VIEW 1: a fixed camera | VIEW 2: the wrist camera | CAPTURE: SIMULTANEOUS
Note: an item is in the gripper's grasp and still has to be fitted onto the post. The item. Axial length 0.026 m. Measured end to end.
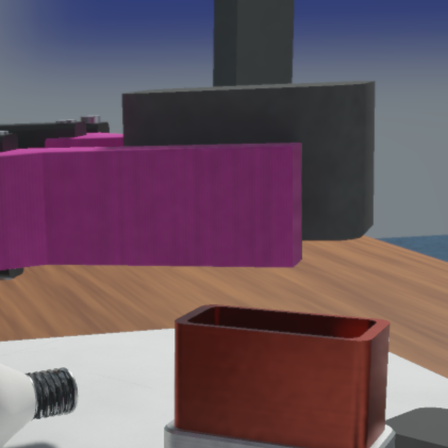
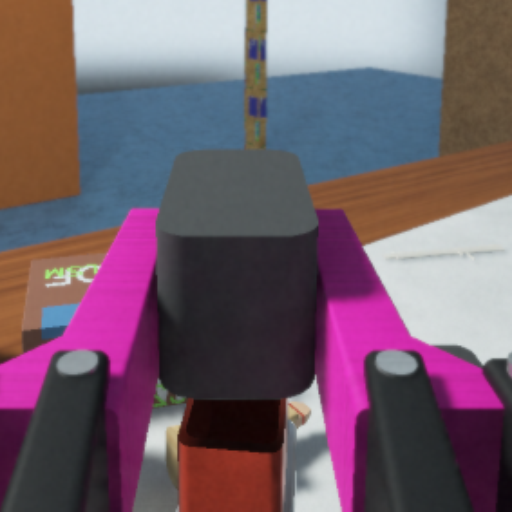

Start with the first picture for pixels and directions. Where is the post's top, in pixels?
[280, 321]

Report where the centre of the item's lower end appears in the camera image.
[248, 230]

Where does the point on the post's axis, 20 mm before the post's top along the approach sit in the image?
[283, 214]

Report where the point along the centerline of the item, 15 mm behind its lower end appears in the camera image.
[248, 149]

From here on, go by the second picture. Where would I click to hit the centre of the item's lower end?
[237, 321]

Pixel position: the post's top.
[240, 383]

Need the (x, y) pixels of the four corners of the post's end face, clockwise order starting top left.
[208, 330], [290, 335], [282, 454], [174, 445]

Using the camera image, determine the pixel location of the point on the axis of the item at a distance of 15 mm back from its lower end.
[237, 244]

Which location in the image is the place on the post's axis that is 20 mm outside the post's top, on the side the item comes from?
[240, 287]

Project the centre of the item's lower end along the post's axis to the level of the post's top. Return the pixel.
[236, 404]

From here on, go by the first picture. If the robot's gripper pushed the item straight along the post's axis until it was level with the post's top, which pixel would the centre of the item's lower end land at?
[247, 318]

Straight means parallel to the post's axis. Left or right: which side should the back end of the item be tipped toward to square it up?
Right

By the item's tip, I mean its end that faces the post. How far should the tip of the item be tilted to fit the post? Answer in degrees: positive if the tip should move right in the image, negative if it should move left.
-2°

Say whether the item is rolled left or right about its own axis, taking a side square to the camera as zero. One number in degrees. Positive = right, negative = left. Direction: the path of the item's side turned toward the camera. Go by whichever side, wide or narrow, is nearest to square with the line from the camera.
-12

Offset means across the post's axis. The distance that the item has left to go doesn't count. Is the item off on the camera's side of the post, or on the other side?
the other side

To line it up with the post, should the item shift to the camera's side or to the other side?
the camera's side

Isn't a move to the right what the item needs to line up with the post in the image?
Yes

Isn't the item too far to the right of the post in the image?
No

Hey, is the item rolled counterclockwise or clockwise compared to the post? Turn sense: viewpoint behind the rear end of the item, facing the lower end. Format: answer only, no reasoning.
Counterclockwise

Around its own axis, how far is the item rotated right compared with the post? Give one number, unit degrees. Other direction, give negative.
7

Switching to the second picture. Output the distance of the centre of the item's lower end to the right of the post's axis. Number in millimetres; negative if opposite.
-0.6
